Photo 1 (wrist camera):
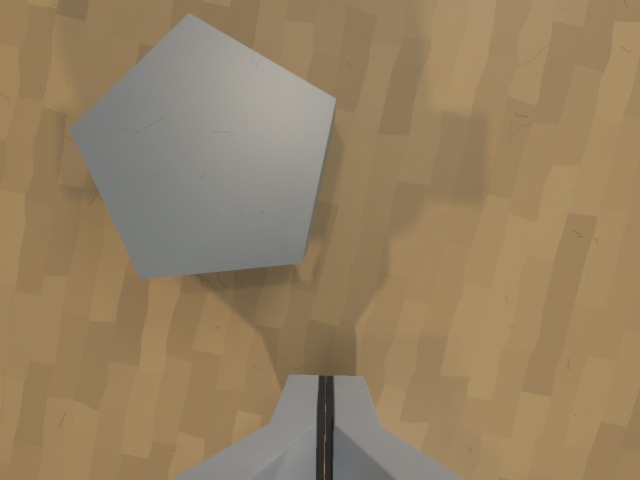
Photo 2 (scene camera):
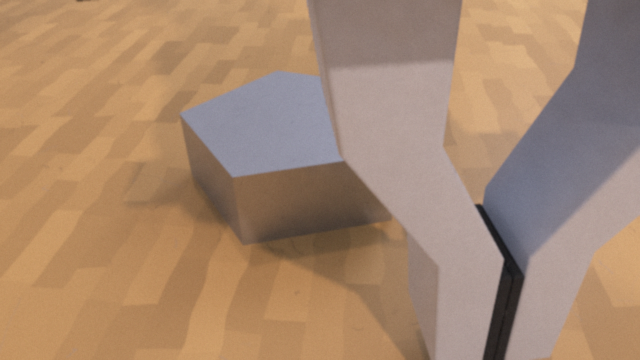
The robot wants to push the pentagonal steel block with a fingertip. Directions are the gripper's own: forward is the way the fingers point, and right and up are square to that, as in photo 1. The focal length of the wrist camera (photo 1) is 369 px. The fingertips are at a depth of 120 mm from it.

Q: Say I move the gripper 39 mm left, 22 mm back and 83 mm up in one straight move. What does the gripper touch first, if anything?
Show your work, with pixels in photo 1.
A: Path of the gripper's tip: [325, 408] to [175, 134]
Height above the table: 10 mm to 32 mm
After 42 mm, a finger hits the pentagonal steel block at [223, 269].
Answer: The pentagonal steel block
